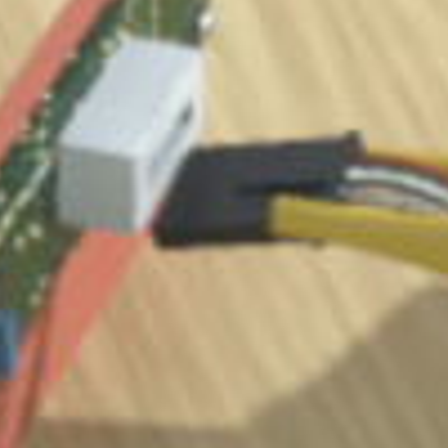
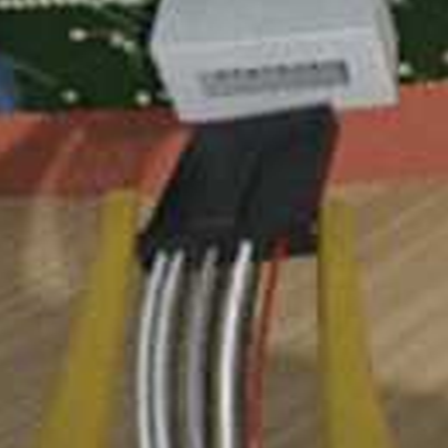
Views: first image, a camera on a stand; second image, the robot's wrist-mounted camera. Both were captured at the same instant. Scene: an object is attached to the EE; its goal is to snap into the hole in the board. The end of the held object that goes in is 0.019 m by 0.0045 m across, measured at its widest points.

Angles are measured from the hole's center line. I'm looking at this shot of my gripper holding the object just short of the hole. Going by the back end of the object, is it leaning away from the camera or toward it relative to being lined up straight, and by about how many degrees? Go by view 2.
Toward the camera, 16°

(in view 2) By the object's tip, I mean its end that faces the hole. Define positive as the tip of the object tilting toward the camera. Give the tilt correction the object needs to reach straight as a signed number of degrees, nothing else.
16

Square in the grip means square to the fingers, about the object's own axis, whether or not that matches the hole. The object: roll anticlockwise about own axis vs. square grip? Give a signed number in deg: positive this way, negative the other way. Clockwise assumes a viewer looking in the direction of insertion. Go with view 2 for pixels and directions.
19

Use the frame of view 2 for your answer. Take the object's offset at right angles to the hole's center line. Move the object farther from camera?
No

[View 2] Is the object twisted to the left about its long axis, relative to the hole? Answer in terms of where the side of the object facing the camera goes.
Yes

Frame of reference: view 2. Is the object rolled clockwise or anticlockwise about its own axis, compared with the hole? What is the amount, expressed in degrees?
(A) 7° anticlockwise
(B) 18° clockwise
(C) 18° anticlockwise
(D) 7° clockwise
A

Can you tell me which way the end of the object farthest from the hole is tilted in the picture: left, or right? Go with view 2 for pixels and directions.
Left

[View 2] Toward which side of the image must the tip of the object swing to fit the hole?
Left
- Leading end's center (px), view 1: [172, 198]
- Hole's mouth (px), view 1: [170, 143]
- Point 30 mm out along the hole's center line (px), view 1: [369, 183]
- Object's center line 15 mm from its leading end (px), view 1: [265, 192]
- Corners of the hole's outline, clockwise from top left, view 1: [192, 94], [192, 121], [147, 194], [147, 166]
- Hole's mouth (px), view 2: [273, 79]
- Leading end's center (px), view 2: [266, 127]
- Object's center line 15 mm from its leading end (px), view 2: [243, 190]
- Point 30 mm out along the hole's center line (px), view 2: [248, 272]
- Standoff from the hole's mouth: 1 mm
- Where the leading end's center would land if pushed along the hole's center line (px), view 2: [267, 120]
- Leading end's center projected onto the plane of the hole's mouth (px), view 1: [164, 196]

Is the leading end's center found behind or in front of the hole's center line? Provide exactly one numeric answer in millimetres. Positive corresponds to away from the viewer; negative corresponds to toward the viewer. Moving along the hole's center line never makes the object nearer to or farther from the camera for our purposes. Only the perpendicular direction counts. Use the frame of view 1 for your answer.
2

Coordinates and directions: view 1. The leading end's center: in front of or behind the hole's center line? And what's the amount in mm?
Behind, 2 mm
